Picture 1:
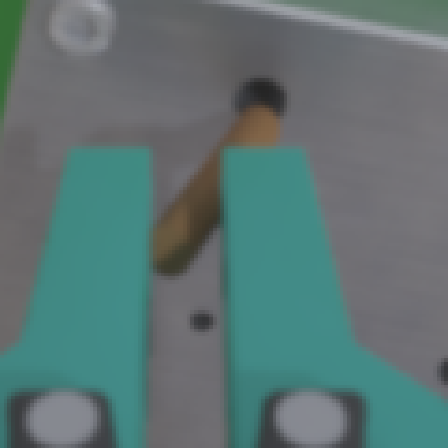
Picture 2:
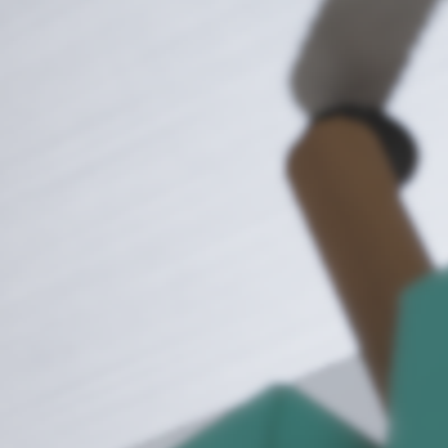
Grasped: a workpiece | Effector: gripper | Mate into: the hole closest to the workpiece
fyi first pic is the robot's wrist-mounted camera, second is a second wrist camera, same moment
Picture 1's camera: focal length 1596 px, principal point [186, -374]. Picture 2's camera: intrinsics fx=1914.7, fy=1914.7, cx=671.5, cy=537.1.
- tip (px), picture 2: [331, 162]
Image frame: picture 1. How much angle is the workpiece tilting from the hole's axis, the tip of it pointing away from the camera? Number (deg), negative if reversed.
13
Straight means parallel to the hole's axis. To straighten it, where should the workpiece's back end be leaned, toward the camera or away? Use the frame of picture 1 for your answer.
It should be leaned away from the camera.
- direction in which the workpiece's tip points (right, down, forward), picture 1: [0.32, -0.08, 0.94]
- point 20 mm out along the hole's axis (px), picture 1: [263, 237]
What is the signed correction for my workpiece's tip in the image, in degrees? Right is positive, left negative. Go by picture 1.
-17°
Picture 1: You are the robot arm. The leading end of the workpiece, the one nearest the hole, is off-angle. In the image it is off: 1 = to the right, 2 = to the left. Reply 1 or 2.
1
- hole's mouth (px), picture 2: [359, 153]
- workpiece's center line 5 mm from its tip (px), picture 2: [363, 232]
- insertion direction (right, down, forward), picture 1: [0.03, -0.30, 0.95]
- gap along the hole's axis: 2.0 mm
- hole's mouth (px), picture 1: [260, 102]
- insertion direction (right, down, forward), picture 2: [-0.02, -0.78, 0.63]
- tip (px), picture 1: [259, 127]
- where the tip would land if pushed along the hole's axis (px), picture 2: [335, 132]
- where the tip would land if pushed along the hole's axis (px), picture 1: [259, 115]
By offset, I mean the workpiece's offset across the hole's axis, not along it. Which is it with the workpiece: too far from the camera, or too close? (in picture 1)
Too far from the camera, 1.5 mm.
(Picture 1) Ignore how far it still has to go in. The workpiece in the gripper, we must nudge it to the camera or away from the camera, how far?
To the camera, 1.5 mm.
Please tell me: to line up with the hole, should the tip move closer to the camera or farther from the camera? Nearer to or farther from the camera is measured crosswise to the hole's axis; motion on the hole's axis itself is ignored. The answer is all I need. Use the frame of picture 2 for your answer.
farther
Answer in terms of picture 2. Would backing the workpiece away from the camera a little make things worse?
No
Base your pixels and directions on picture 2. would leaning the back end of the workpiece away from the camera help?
yes
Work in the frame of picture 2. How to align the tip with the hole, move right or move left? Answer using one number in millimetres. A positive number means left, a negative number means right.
-1.1
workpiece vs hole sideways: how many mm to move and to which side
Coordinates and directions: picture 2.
1.1 mm, right
